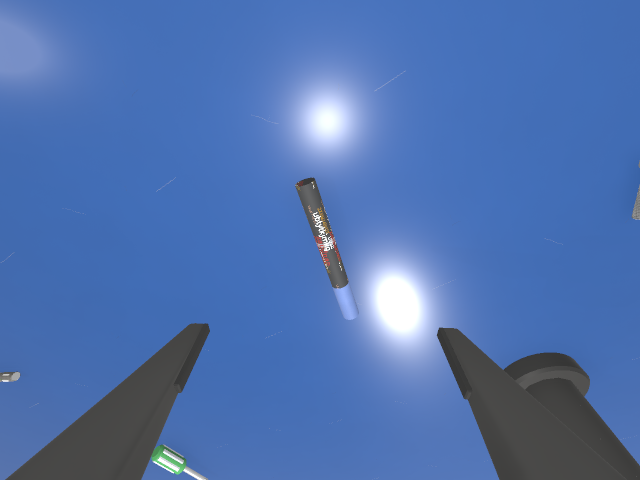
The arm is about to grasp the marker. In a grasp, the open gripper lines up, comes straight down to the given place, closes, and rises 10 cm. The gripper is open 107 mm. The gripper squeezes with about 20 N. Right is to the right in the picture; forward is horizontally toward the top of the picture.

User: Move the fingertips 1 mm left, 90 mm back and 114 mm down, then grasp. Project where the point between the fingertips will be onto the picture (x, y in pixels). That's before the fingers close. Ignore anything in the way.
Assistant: (322, 305)

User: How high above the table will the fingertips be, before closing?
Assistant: 7 mm

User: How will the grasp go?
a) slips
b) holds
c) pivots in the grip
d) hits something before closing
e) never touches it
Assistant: b
